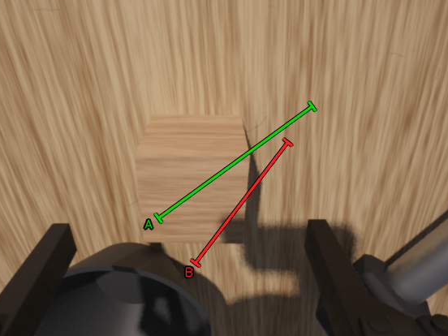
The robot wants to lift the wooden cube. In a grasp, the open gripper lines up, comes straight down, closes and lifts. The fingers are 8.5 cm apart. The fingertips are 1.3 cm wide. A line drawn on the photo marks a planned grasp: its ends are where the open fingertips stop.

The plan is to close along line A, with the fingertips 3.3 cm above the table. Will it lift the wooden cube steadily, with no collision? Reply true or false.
false
